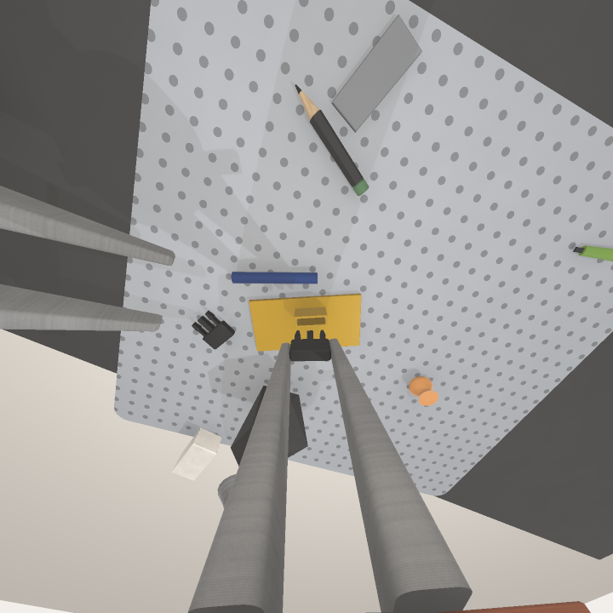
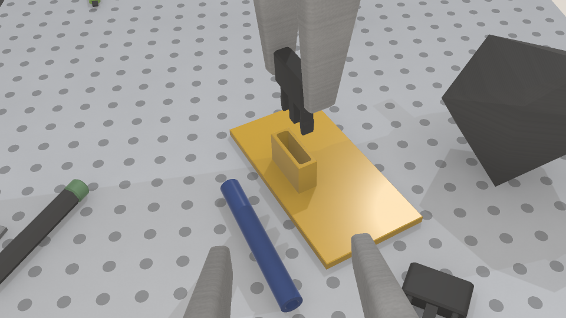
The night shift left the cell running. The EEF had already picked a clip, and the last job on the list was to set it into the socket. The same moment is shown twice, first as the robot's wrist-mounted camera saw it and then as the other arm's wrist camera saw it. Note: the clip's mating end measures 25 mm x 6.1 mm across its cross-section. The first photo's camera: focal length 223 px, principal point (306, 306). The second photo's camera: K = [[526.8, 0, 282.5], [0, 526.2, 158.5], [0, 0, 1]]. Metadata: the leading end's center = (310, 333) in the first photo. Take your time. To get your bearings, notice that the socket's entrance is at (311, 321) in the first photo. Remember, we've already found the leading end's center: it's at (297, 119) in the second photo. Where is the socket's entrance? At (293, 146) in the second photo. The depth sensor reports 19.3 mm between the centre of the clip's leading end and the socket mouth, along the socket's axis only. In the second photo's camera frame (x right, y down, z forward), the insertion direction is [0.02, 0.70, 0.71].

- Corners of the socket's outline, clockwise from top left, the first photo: (296, 318), (325, 317), (325, 324), (297, 325)
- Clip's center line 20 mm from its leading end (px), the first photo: (310, 345)
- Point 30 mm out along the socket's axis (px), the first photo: (312, 338)
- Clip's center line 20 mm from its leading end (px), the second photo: (296, 88)
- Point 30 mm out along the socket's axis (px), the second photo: (292, 102)
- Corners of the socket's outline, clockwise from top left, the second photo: (275, 134), (287, 129), (312, 159), (300, 164)
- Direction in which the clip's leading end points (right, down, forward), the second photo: [0.05, 0.67, 0.74]
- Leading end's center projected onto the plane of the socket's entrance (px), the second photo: (297, 147)
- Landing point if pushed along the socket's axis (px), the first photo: (309, 323)
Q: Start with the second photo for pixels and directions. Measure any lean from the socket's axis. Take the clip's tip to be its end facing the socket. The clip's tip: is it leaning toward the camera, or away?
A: away
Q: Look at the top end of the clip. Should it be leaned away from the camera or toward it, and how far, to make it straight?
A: Away from the camera, 2 degrees
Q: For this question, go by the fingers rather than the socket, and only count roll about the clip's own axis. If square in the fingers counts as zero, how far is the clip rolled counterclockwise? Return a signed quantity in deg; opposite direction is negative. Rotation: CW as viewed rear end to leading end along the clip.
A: -3
